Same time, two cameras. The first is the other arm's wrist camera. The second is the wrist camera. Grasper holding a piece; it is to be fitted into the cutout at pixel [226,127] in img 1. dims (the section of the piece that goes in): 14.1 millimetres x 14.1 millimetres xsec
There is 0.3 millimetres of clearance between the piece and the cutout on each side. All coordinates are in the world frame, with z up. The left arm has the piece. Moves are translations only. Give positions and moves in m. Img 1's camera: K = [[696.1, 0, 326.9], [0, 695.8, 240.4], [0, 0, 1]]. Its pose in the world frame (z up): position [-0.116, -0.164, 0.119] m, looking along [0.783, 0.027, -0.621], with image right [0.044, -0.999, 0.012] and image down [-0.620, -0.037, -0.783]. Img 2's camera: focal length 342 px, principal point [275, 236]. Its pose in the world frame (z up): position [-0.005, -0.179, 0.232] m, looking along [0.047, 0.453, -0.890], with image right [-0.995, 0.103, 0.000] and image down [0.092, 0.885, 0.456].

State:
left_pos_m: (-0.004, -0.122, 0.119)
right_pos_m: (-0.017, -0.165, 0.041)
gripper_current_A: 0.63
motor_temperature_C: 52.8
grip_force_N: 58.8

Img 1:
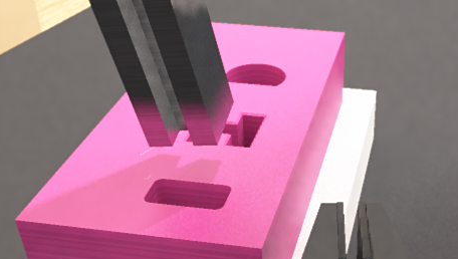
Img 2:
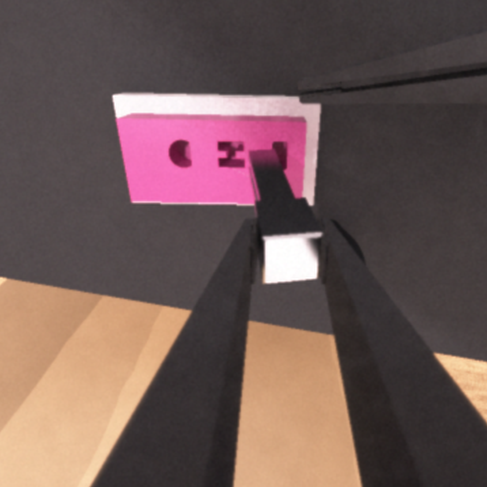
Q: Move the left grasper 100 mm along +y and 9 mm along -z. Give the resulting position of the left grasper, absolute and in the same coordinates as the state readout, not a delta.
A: (-0.004, -0.022, 0.110)
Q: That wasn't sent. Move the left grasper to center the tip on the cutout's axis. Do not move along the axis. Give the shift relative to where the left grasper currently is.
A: (0.017, -0.003, 0.000)
